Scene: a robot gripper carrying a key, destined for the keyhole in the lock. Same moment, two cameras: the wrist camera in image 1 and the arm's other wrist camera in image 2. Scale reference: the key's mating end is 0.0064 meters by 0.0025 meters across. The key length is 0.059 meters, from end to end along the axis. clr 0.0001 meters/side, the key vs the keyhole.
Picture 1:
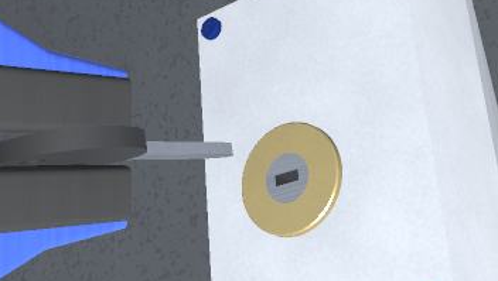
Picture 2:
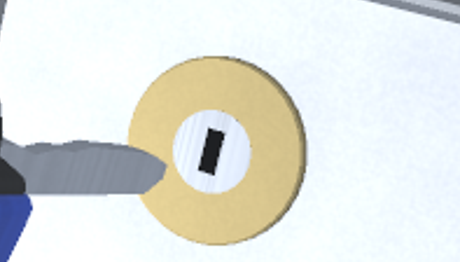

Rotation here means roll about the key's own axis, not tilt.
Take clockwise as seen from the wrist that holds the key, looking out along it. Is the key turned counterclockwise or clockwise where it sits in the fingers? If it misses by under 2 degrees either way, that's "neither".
Counterclockwise
